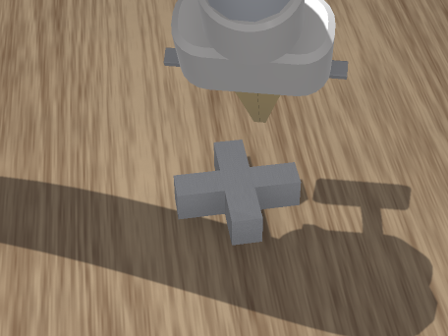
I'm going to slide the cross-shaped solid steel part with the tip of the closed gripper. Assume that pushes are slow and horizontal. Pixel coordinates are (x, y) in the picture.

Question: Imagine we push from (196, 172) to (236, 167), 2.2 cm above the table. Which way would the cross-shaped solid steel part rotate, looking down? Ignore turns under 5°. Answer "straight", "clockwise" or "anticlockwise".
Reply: clockwise
